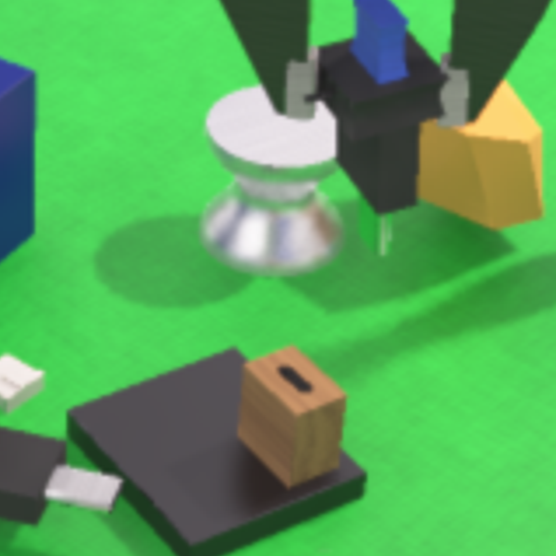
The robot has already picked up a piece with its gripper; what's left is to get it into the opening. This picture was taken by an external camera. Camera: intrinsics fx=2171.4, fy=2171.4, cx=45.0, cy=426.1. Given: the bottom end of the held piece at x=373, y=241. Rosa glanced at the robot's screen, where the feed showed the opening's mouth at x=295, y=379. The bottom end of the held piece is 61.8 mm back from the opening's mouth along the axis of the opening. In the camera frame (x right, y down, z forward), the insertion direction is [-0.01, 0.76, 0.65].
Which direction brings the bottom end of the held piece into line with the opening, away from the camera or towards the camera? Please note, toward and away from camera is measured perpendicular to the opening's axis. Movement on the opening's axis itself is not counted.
Away
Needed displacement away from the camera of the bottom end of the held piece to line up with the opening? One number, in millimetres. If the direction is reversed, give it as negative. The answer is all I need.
18
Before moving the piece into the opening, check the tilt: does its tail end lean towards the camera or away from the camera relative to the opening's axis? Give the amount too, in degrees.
Towards, 3.2°
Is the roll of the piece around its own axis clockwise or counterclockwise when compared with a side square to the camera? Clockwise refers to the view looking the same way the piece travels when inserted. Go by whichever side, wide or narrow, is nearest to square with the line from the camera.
Counterclockwise
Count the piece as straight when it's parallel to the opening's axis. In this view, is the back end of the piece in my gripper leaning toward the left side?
Yes
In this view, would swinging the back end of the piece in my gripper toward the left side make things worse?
Yes
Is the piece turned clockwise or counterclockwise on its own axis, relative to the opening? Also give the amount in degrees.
Unclear from this view: somewhere between 24.0° clockwise and 4.0° counterclockwise. A closer look or another angle would help.
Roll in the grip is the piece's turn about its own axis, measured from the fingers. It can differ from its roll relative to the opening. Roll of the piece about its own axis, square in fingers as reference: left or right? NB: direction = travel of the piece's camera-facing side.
Right
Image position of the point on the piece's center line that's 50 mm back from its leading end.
x=378, y=74
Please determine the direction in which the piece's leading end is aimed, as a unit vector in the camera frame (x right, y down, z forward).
[0.08, 0.73, 0.68]
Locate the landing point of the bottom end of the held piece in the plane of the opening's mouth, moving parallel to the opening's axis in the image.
x=350, y=427
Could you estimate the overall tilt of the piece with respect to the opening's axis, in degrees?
5.6°
